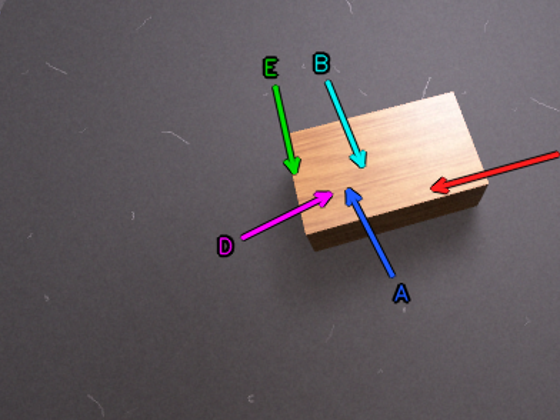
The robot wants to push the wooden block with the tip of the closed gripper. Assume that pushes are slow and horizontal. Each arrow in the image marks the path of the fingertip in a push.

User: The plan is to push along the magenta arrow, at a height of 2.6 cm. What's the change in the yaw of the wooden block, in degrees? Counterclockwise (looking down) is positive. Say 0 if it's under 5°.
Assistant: 0
